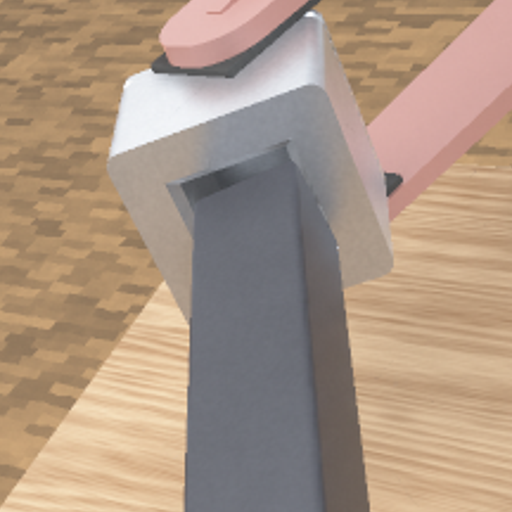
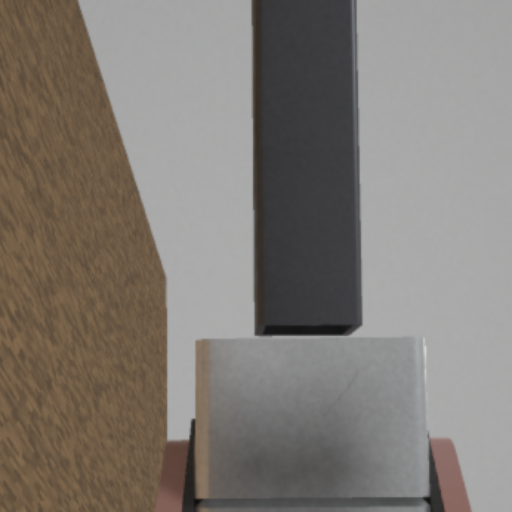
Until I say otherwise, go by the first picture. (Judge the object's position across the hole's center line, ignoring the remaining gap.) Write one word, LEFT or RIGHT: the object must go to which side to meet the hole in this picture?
LEFT
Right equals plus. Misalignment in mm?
1.8 mm
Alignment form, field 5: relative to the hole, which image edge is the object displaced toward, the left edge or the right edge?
Right edge
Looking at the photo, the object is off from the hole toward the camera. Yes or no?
Yes
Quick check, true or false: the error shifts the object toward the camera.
True
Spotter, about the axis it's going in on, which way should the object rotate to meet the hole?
Clockwise
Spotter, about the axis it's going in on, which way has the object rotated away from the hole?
Counterclockwise
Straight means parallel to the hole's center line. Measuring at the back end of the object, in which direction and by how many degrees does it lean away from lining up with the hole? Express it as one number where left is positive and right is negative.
-2°
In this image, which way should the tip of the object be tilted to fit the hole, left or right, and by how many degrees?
Right, 2 degrees
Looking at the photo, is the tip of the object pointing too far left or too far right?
It's pointing too far left.
